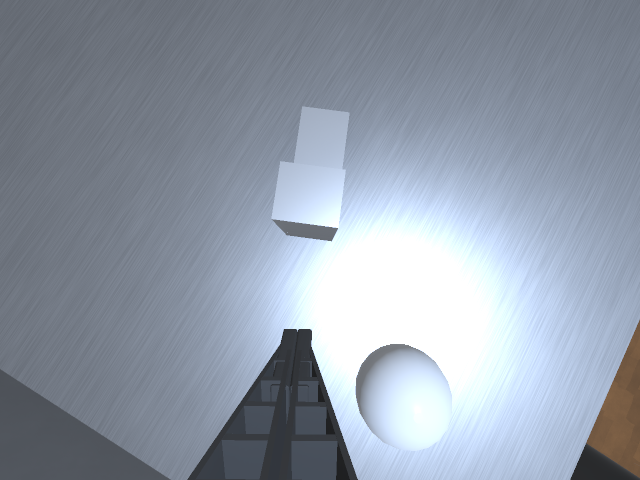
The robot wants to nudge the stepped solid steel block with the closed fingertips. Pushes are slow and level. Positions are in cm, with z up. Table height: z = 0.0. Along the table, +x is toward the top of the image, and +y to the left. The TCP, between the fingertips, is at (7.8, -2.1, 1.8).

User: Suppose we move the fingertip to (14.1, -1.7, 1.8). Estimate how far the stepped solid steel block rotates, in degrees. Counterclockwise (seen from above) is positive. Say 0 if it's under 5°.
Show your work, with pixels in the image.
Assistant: The push goes from (297, 345) to (292, 222).
In the image, it goes mostly up.
The center of mass is at (314, 187).
The push's line passes left of the center of mass.
Pushing up, left of the center of mass, turns it clockwise.
Answer: -6
